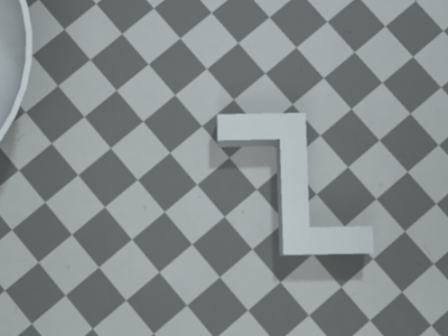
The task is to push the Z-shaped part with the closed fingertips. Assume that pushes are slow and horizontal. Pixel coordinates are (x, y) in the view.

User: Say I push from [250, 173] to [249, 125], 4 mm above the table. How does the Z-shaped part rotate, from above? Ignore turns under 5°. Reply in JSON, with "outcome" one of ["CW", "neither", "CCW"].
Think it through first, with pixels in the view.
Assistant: In the view, it goes mostly up.
The center of mass is at [292, 185].
The push's line passes left of the center of mass.
Pushing up, left of the center of mass, turns it clockwise.
Answer: {"outcome": "CW"}
